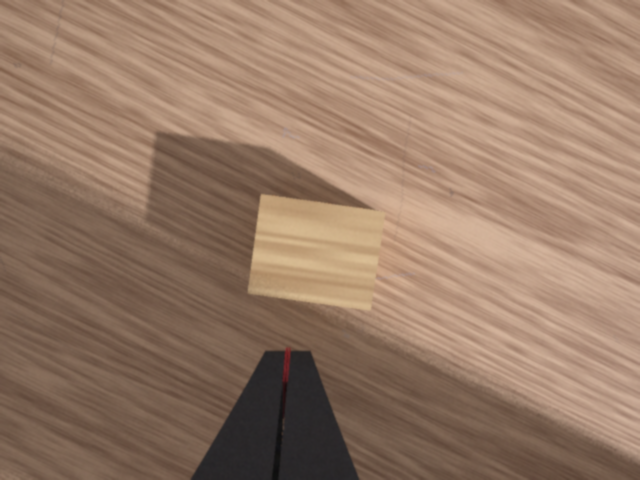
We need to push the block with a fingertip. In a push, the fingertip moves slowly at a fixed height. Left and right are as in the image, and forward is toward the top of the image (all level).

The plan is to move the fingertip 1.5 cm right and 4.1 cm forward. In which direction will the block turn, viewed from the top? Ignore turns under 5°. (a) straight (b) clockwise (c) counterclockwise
c
